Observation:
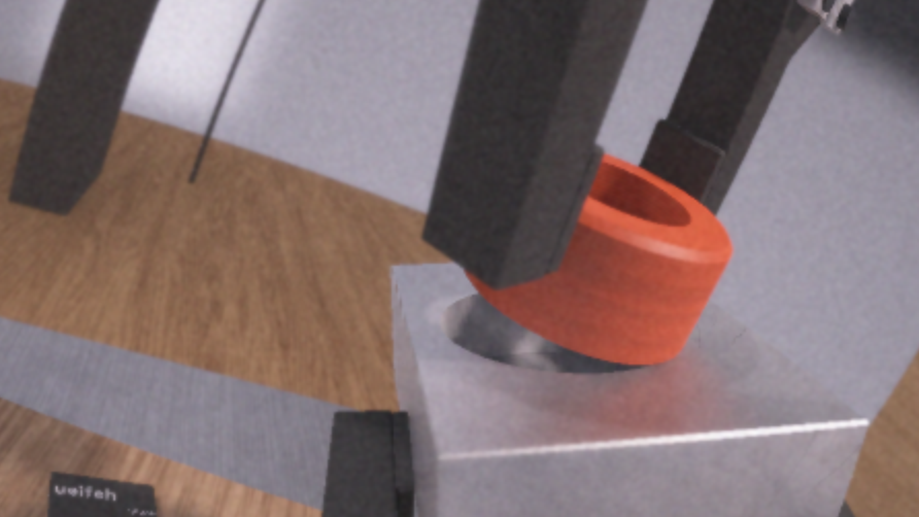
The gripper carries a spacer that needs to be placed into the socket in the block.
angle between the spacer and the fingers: 0 degrees
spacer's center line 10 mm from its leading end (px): [603, 224]
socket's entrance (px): [560, 322]
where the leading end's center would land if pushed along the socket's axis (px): [573, 327]
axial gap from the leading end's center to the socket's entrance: 5.5 mm
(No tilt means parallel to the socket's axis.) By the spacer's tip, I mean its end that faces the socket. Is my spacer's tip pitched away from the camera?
Yes.
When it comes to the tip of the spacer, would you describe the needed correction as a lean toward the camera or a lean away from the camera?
Toward
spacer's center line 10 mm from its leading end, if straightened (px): [580, 215]
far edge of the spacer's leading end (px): [582, 245]
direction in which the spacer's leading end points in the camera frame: [-0.24, 0.73, 0.64]
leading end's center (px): [576, 289]
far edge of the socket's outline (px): [564, 287]
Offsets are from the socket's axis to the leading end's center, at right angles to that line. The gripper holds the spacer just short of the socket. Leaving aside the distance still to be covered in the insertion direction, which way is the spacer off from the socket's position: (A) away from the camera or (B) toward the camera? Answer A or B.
B
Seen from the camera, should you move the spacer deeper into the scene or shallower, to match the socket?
Deeper
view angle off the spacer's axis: 66 degrees
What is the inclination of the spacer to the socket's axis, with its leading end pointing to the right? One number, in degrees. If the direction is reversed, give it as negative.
-17
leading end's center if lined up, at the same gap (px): [563, 285]
